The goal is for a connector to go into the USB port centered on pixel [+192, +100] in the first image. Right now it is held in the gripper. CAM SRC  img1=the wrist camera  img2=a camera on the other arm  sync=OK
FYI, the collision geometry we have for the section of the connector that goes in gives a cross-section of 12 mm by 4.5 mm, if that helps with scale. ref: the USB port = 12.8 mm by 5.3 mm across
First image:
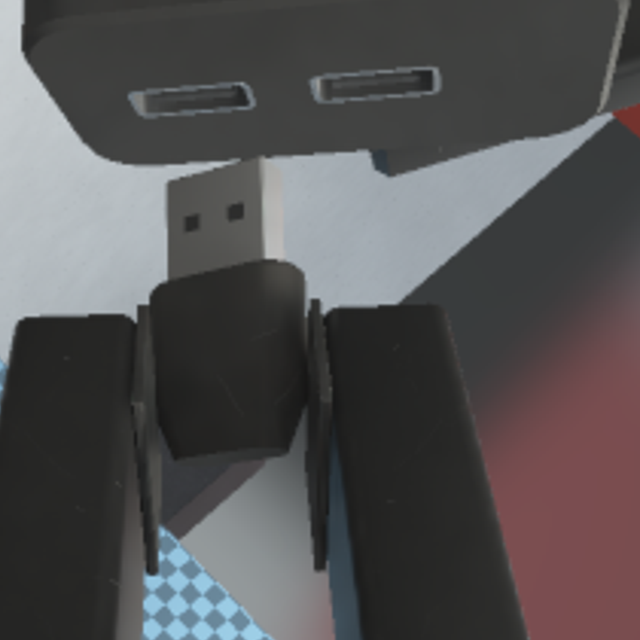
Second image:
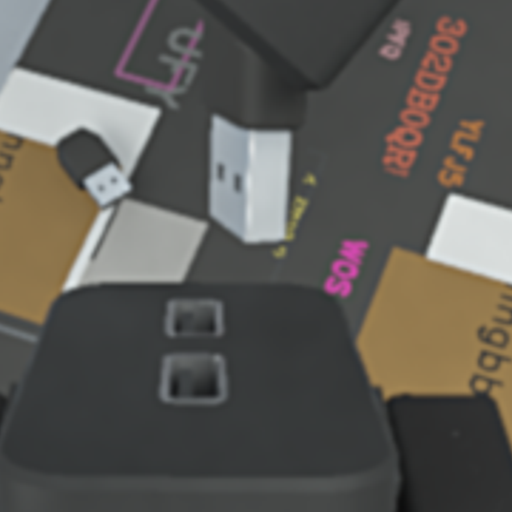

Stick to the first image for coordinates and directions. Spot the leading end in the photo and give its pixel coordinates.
(223, 174)

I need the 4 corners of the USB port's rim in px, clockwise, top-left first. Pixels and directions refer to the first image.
(132, 94), (243, 84), (251, 105), (143, 114)

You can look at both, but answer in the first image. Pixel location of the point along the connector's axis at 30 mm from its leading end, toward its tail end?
(230, 446)

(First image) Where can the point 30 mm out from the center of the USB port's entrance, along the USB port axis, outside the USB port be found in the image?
(187, 353)

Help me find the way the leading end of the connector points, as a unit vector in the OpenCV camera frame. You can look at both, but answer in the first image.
[-0.02, -0.98, 0.22]

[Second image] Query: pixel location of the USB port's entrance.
(194, 317)

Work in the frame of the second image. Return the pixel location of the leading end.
(246, 228)

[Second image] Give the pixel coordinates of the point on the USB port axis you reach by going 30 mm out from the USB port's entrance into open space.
(196, 50)

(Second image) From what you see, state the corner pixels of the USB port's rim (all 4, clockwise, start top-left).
(173, 302), (215, 302), (217, 334), (171, 334)

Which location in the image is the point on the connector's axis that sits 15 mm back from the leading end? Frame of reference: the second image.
(252, 87)

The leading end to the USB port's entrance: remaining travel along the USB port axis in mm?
12 mm

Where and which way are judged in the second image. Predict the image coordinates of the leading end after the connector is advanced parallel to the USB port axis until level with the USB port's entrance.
(243, 330)

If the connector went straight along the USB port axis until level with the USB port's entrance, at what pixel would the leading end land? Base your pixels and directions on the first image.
(224, 72)

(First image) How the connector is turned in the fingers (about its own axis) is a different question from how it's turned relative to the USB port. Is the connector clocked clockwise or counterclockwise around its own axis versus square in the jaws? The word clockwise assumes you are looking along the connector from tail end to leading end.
Counterclockwise

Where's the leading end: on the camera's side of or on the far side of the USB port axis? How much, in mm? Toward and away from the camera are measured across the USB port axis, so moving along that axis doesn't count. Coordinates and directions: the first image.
Camera's side, 7 mm

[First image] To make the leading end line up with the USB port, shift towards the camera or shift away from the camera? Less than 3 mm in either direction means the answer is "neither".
Away

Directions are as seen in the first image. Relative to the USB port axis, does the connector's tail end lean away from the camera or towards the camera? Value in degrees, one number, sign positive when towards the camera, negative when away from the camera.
1

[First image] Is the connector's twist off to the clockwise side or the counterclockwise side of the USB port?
counterclockwise

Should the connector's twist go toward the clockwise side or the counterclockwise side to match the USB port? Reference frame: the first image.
clockwise

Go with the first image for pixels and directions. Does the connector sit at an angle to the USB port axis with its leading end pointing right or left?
Left

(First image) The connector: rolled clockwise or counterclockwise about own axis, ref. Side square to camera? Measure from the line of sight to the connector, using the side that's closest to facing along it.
Counterclockwise

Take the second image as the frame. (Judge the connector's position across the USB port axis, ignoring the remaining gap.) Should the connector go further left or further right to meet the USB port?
left
